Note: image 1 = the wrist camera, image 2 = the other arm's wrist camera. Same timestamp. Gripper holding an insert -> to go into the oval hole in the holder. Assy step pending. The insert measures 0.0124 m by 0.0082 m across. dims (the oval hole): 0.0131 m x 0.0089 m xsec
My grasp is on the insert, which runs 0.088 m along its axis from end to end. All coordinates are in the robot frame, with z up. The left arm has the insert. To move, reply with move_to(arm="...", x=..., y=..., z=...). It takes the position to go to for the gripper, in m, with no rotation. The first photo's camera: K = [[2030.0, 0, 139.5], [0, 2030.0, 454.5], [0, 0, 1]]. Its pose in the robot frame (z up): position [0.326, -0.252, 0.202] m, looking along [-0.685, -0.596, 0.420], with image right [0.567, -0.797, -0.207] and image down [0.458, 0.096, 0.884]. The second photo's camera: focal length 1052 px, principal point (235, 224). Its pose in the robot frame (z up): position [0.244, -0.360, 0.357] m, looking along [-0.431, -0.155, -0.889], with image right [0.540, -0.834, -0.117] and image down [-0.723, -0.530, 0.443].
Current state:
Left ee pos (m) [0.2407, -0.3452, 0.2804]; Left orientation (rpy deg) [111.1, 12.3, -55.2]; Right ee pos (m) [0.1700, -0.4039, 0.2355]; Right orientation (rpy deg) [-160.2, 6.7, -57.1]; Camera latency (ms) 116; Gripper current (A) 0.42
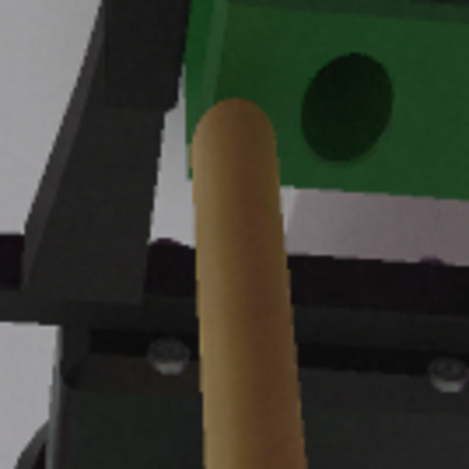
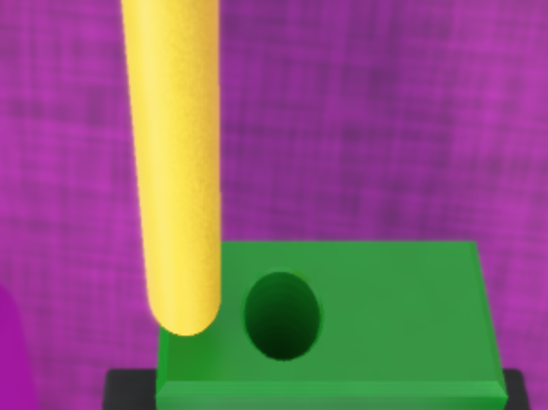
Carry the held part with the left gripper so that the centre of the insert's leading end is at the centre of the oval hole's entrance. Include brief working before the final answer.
Now at [0.2407, -0.3452, 0.2804]
Move by [0.0018, -0.0116, -0.0047]
x: 0.2407 + 0.0018 = 0.2425
y: -0.3452 - 0.0116 = -0.3568
z: 0.2804 - 0.0047 = 0.2757
So: move_to(arm="left", x=0.2425, y=-0.3568, z=0.2757)
